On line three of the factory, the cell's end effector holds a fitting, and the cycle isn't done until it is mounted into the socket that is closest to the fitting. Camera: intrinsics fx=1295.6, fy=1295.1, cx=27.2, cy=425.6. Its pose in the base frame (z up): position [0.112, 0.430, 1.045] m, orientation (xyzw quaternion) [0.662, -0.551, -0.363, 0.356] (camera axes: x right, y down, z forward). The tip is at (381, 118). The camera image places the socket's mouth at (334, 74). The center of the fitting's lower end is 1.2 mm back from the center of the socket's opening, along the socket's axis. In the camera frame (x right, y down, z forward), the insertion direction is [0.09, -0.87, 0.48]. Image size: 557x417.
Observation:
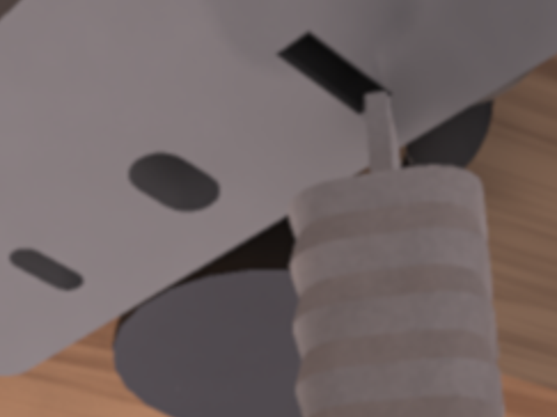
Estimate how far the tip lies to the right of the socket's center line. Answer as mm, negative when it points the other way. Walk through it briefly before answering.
Tip at (381, 118), socket at (334, 74)
Gap along the axis ≈ 1.2 mm
Pushed straight in, it lands at (381, 109)
Its miss has a component of 45.0 px right
Scale that way ≈ 9.71 px/mm
Offset = 45.0 / 9.71 = 4.6 mm
Final answer: +4.6
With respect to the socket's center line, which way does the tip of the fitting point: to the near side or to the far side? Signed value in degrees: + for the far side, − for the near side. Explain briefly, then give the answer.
If it were straight, the fitting would be seen about 48° from end-on
It's seen about 59° from end-on
Its tail end leans 59 - 48 = 11° to the far side, so its tip points to the near side
Final answer: -11
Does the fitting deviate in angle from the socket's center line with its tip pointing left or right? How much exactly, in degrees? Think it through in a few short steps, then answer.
Tip at (381, 118)
30 mm back along its center line: (400, 379)
If it were straight, that would be at (395, 352)
The difference has a component of 4.8 px right
At about 10.54 px/mm, that's 4.8 / 10.54 = 0.5 mm
Its tail end leans asin(0.5 / 30) = 1° that way, so its tip points left
Final answer: Left, 1°
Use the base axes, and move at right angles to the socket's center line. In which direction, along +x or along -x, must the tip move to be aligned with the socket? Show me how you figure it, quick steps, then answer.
Move right ≈ -4.6 mm, along [0.37, -0.93, 0.00]
Move to the far side ≈ -6.1 mm, along [-0.93, -0.37, 0.00]
x: -4.6 × 0.37 + -6.1 × -0.93 = 4.0 mm
Final answer: +x
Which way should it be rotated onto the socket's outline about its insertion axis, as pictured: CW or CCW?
CCW
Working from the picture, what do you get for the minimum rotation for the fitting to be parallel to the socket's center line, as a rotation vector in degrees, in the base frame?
[-5, 10, 0]
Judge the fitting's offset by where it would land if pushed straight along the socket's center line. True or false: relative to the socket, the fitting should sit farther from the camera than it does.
False
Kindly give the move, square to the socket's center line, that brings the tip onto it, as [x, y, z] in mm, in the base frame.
[4.0, 6.6, 0.0]
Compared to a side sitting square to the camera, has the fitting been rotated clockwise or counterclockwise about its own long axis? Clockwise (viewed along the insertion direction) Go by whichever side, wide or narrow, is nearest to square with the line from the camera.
Counterclockwise
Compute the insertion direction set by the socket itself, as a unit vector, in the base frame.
[0.00, 0.00, -1.00]
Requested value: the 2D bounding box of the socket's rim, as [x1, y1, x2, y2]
[283, 36, 385, 110]
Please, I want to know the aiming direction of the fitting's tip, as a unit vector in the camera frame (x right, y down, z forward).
[0.02, -0.95, 0.31]
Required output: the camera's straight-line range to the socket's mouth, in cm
14.5 cm
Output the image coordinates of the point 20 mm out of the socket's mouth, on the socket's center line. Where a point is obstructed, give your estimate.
(340, 225)
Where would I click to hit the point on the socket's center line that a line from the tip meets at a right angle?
(335, 82)
